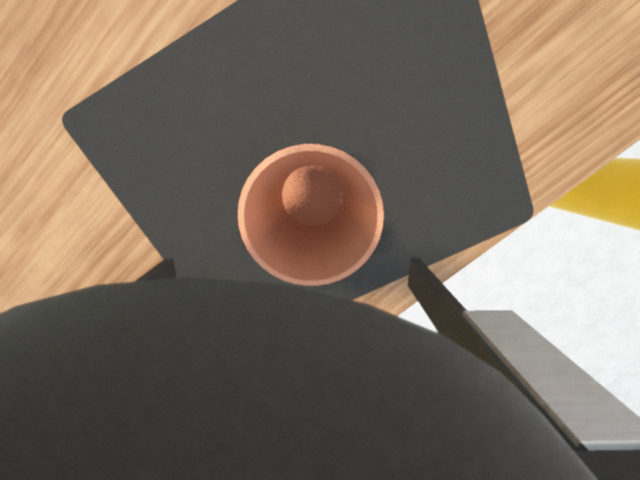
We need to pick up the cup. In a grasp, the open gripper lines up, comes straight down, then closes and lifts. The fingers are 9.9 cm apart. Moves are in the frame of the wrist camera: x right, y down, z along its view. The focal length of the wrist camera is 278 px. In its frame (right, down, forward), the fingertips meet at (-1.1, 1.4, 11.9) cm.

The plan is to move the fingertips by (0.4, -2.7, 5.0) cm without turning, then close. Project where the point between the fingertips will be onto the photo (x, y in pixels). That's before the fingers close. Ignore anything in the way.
(307, 217)

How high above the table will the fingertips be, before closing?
8.4 cm

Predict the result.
It's held firmly, and lifts cleanly.
